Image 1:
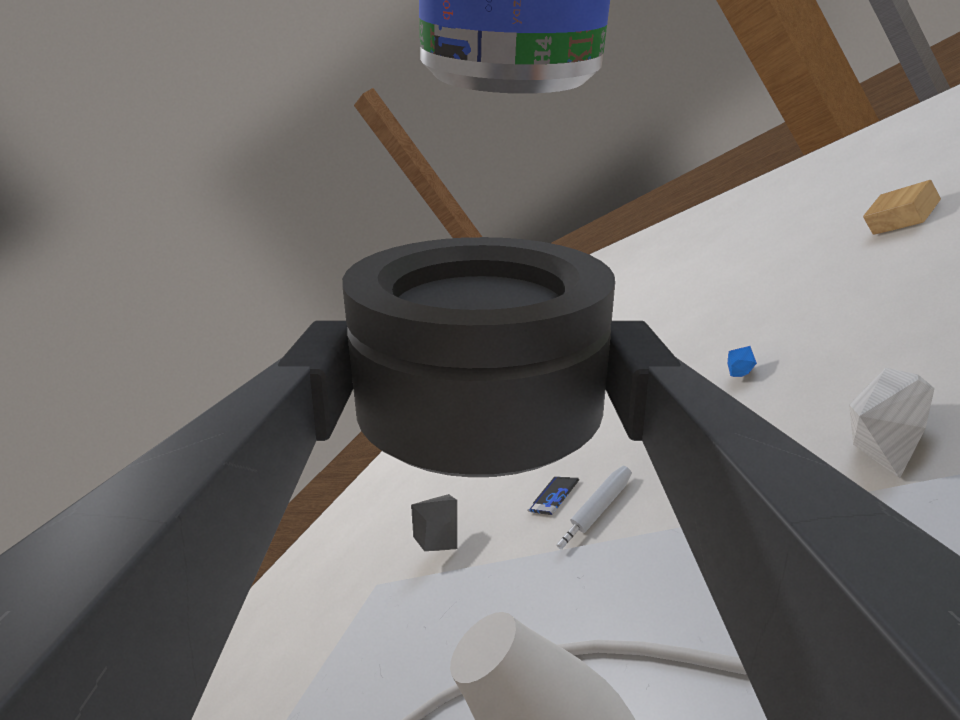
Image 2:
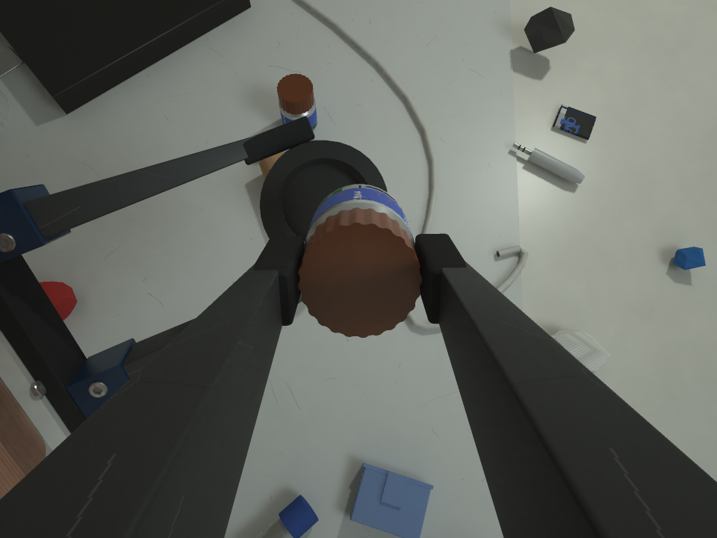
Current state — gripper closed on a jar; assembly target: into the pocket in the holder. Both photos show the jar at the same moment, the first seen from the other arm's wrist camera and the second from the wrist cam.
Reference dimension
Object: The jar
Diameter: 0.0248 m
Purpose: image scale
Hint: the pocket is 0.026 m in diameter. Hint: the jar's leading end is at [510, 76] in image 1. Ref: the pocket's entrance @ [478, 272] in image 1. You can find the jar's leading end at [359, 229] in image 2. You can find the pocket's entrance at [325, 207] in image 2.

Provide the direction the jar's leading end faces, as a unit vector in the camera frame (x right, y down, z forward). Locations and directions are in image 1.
[-0.03, 0.82, 0.57]

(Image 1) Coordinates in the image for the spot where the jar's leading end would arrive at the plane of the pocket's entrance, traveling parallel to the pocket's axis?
[507, 261]

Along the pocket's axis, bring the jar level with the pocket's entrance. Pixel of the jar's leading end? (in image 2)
[347, 214]

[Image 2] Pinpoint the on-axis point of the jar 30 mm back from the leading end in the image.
[359, 270]

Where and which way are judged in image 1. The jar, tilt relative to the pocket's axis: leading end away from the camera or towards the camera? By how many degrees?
away, 9°

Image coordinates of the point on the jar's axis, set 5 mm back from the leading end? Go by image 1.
[512, 36]

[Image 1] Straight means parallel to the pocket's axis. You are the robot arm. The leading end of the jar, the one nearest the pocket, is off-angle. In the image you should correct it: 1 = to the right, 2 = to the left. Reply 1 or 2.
1

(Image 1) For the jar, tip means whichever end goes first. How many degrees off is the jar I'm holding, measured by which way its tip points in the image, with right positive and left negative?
-2°

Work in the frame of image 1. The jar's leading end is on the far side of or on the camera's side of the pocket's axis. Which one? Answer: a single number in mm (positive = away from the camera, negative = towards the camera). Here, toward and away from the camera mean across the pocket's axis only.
5.9

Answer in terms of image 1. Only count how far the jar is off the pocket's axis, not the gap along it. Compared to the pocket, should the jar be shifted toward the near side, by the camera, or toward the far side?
Toward the near side, 5.9 mm.

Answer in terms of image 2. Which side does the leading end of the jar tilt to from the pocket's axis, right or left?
right
